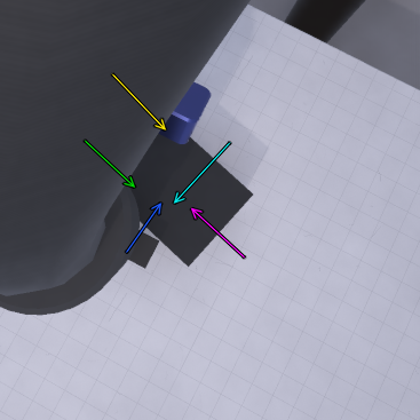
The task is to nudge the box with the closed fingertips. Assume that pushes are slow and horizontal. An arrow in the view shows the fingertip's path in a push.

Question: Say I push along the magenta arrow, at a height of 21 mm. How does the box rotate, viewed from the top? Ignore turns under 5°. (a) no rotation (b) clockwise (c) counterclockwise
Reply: a
